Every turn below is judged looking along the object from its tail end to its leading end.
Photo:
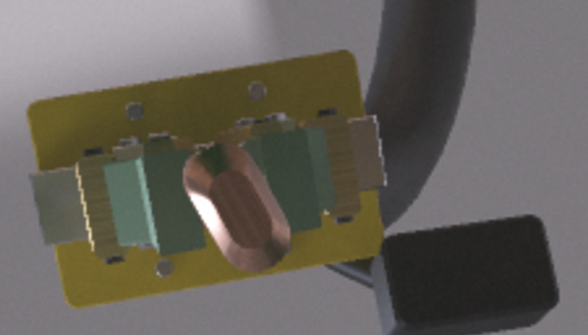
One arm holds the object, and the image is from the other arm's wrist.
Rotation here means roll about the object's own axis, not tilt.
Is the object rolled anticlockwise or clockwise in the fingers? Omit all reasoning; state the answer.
clockwise

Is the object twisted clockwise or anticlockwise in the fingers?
clockwise
